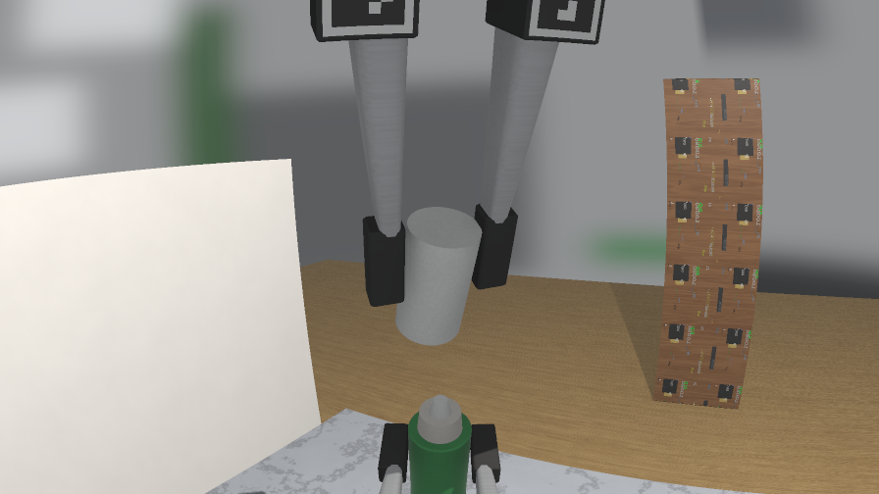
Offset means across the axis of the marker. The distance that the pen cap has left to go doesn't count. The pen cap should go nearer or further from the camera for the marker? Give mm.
Nearer, 0.8 mm.
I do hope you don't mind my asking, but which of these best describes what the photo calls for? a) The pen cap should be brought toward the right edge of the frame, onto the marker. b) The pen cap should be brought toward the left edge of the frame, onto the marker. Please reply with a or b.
a
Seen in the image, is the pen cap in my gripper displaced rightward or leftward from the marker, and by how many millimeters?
Leftward, 4.0 mm
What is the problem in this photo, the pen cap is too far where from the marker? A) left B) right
A
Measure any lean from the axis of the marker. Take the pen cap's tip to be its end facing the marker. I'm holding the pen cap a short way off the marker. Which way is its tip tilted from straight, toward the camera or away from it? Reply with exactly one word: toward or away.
away
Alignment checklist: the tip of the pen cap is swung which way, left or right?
left
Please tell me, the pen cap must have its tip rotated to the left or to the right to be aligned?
To the right.
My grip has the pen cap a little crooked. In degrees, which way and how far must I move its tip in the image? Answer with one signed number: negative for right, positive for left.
-7°
